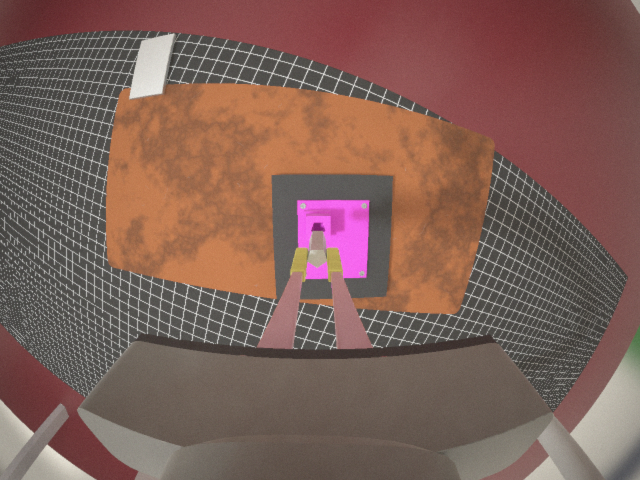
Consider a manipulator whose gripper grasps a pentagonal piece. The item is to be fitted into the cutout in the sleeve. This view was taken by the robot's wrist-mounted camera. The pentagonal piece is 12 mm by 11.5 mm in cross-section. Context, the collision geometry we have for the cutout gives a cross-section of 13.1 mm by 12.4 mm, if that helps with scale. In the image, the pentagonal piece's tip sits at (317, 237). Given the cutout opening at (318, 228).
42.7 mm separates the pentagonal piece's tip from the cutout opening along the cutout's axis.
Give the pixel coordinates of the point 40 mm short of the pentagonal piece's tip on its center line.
(317, 256)
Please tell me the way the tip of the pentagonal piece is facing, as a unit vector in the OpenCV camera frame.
[0.00, -0.29, 0.96]
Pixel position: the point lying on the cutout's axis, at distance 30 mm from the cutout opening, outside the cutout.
(319, 235)
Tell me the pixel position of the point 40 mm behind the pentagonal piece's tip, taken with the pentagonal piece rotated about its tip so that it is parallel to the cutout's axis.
(320, 251)
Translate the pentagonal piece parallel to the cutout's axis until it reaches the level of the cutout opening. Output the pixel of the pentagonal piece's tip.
(315, 227)
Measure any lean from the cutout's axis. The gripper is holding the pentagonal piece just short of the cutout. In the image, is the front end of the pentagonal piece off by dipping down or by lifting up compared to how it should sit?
up
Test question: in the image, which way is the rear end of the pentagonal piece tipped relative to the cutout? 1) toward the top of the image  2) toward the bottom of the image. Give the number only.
2
